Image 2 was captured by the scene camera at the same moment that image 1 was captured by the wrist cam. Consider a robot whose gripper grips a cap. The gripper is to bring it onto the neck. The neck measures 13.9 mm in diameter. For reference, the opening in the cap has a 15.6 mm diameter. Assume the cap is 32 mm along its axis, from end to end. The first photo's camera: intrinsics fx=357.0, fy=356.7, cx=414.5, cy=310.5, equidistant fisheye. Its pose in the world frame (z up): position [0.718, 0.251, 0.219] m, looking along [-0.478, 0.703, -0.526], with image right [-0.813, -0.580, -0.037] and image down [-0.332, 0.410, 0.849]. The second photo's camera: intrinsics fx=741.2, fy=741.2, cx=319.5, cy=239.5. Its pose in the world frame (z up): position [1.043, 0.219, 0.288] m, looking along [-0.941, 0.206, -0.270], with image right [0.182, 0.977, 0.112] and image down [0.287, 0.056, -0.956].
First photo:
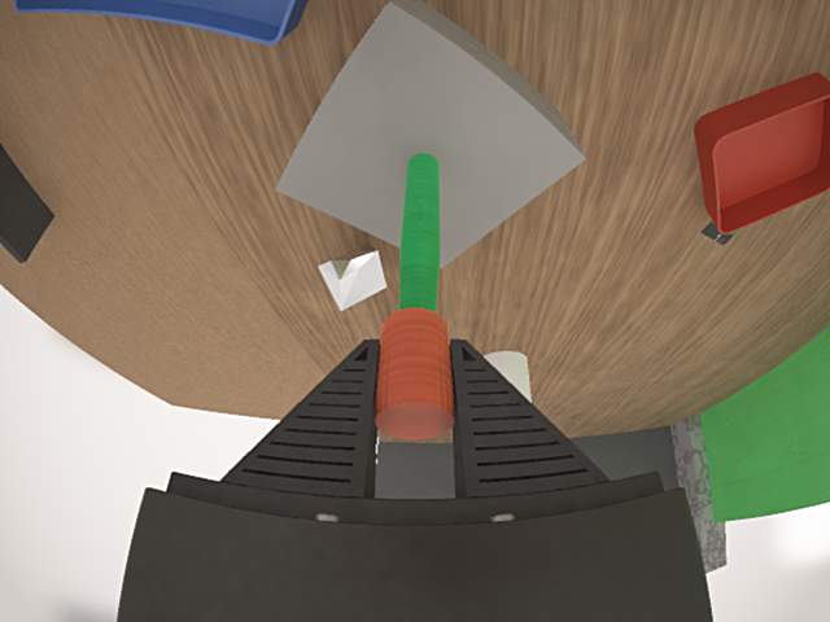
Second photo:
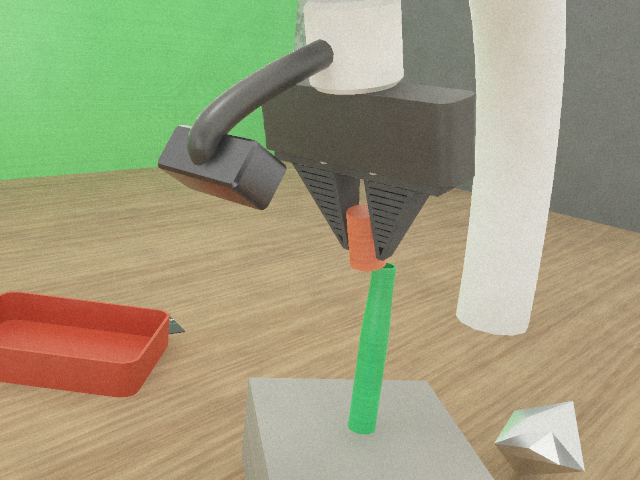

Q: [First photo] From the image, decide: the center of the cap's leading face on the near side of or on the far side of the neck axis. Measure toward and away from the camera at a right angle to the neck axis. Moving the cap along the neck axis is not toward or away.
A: Near side

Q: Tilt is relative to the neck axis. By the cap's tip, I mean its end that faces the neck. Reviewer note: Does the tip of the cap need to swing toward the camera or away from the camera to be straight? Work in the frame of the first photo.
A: The tip needs to swing 14° toward the camera.

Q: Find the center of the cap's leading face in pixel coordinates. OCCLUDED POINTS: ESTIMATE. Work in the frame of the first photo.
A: (414, 331)

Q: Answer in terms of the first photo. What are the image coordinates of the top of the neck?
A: (416, 343)

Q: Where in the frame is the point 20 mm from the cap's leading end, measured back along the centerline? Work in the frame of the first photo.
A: (414, 385)

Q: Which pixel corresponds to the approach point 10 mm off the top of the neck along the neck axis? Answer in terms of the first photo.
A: (415, 369)

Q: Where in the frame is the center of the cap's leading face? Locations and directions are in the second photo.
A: (368, 263)

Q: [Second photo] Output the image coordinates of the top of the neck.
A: (384, 265)

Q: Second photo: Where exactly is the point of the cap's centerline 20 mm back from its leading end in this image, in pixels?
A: (366, 230)

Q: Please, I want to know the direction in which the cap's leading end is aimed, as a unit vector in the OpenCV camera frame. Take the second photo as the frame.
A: [0.08, 0.91, 0.41]

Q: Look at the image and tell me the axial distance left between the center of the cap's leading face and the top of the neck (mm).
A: 4

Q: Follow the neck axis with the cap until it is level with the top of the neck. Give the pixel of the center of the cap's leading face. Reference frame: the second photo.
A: (367, 269)

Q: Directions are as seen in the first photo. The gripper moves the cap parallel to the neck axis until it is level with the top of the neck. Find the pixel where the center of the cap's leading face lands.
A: (415, 320)

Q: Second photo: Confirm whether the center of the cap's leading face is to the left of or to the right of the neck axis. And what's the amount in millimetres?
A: 9 mm left

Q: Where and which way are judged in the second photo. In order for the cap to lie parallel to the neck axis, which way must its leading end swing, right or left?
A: Left

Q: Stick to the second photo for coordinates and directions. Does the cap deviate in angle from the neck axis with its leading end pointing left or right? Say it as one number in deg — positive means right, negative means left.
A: 10
